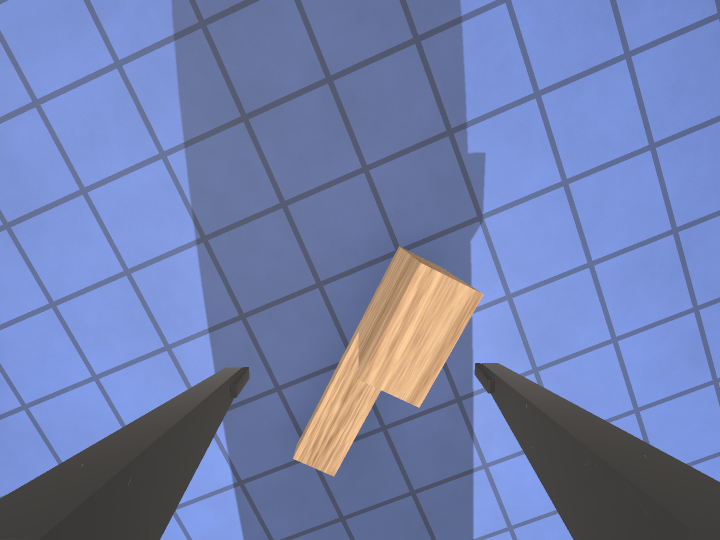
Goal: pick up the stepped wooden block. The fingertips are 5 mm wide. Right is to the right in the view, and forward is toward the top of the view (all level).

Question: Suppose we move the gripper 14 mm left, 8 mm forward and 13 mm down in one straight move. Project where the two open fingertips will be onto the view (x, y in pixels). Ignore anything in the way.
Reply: (225, 341) and (432, 338)

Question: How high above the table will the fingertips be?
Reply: 62 mm

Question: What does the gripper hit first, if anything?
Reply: The stepped wooden block
